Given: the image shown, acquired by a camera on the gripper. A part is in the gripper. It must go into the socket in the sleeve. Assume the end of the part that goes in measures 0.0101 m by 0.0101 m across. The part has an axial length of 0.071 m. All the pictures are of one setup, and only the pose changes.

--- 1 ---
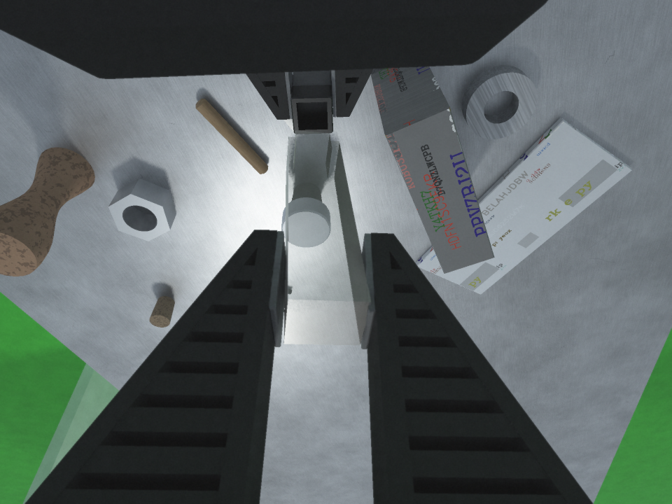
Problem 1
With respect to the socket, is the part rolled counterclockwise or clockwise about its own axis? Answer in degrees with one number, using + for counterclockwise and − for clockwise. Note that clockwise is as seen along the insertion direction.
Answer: -9
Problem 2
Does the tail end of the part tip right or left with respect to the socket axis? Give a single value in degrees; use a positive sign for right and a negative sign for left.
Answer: 3
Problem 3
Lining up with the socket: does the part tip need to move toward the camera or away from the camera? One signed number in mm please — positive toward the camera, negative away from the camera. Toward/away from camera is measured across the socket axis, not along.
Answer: -2.8
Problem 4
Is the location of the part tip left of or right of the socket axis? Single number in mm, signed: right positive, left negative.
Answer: -0.3
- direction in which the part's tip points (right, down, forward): [-0.08, -0.64, 0.76]
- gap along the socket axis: 22.8 mm

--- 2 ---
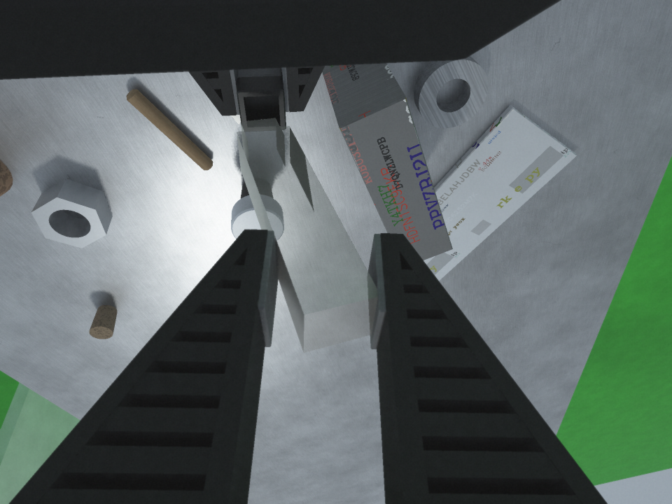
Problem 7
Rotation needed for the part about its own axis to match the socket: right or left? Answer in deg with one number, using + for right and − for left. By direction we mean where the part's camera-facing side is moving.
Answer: -3
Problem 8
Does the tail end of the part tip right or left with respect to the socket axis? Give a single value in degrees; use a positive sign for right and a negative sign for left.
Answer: 11
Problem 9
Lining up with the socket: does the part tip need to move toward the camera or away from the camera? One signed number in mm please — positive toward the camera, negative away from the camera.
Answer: 0.7
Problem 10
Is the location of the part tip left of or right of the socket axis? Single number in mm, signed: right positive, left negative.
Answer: -1.4
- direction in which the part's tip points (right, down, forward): [-0.33, -0.68, 0.65]
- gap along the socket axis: 11.4 mm

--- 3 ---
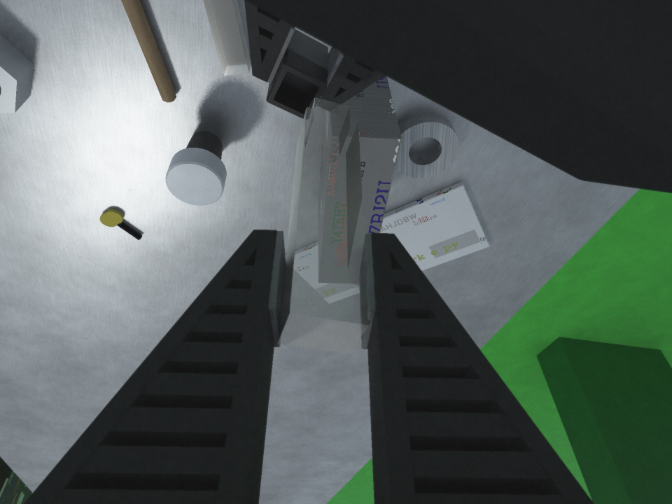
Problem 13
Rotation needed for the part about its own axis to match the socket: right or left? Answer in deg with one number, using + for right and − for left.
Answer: 13
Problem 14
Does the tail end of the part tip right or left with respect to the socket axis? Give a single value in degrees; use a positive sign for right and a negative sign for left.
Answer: 0
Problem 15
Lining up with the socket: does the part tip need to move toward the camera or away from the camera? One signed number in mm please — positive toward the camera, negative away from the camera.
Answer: 1.4
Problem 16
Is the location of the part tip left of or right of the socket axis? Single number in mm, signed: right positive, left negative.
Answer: 9.6
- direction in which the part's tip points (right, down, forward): [0.00, -0.78, 0.63]
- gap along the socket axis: 7.8 mm

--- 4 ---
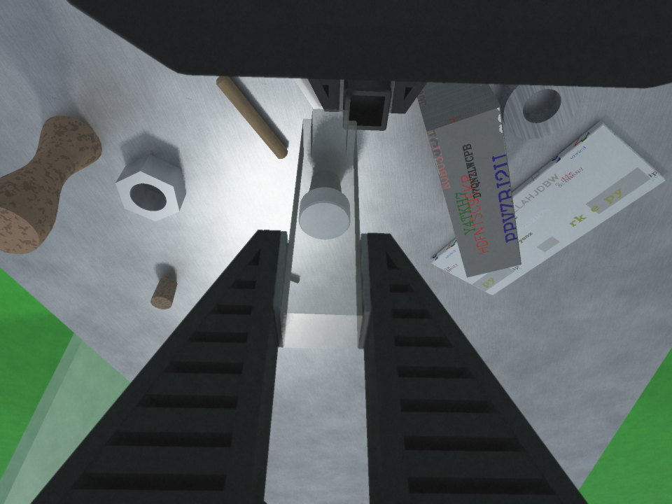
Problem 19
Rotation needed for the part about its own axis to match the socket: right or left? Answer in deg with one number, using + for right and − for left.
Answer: 0
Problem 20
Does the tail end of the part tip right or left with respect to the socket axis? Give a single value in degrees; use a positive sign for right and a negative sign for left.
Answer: 0
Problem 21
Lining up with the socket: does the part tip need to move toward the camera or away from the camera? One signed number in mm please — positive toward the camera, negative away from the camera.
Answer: -1.6
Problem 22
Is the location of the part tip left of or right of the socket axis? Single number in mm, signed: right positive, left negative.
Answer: -11.1
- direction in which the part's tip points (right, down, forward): [0.01, -0.74, 0.67]
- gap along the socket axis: 8.8 mm

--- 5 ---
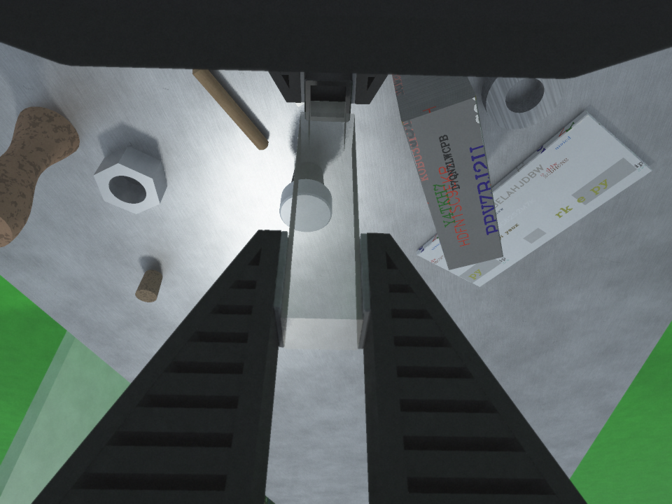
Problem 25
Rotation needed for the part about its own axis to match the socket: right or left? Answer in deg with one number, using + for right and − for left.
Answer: 0
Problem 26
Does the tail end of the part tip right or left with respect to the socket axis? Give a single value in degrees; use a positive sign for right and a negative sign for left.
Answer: 0
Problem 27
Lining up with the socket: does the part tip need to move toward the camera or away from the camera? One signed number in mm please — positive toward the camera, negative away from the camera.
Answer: 0.0
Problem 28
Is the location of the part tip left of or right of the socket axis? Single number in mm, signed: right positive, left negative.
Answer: 0.0
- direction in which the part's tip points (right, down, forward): [0.00, -0.78, 0.63]
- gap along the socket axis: 7.3 mm

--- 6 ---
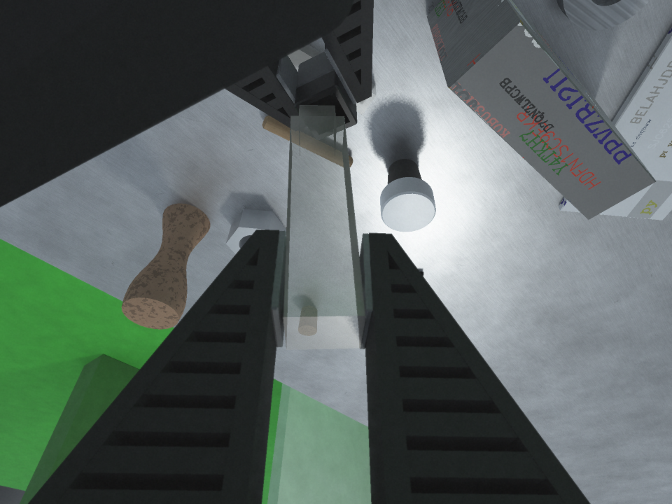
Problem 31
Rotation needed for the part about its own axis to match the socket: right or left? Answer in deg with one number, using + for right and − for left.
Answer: -29
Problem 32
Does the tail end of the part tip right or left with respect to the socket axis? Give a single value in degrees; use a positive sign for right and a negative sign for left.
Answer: 3
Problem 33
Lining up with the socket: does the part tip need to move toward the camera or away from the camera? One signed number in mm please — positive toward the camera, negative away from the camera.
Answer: 1.5
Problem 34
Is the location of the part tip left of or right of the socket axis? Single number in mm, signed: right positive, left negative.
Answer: -2.7
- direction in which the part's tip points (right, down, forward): [-0.05, -0.76, 0.65]
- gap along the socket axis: 0.5 mm

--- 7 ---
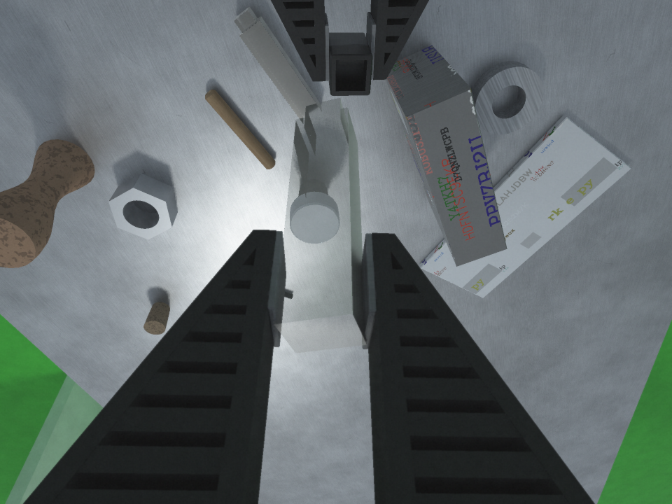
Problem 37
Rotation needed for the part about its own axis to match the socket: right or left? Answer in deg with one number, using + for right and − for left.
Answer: 16
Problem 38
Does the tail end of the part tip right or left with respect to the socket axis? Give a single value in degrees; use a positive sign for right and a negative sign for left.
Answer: -5
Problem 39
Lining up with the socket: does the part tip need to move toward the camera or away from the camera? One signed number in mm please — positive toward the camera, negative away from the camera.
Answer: -1.7
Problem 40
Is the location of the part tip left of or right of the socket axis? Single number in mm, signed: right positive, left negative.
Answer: -9.2
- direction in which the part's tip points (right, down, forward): [0.00, -0.78, 0.63]
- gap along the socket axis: 29.6 mm
